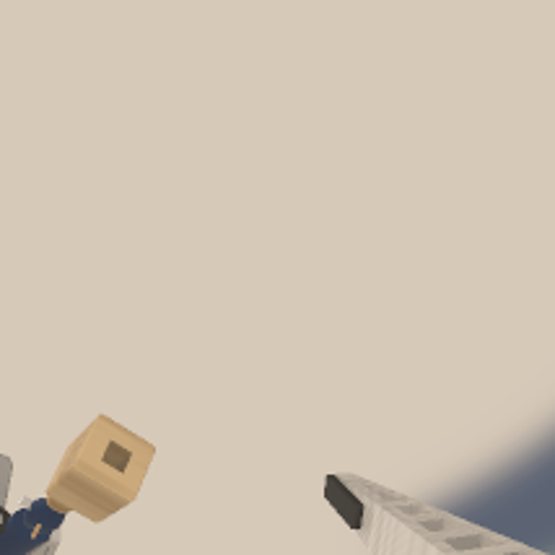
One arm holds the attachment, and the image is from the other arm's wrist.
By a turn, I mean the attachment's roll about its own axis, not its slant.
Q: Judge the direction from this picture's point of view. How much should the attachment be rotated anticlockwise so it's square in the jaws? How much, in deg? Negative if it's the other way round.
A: 19.8
